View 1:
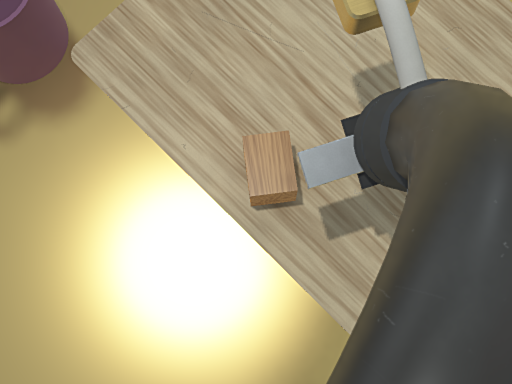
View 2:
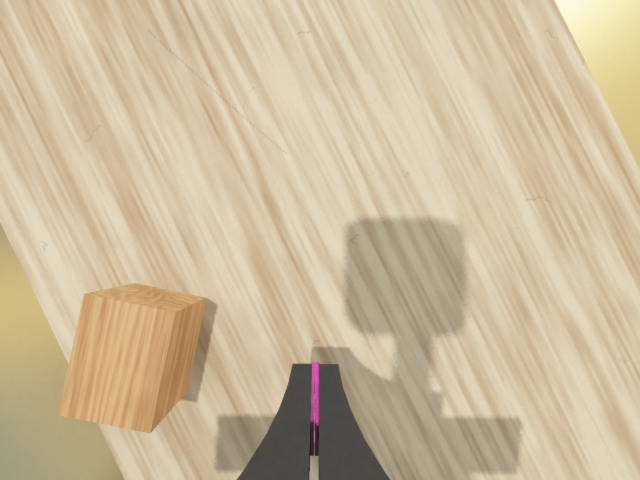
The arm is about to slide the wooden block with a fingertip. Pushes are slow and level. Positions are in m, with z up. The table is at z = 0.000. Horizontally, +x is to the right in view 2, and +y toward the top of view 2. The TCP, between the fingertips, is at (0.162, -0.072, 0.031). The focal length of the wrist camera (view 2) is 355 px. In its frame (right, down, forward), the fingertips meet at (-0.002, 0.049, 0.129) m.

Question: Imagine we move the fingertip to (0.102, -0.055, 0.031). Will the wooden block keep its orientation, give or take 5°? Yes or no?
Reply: No

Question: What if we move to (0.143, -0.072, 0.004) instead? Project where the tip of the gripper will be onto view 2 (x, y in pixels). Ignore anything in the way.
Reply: (273, 354)
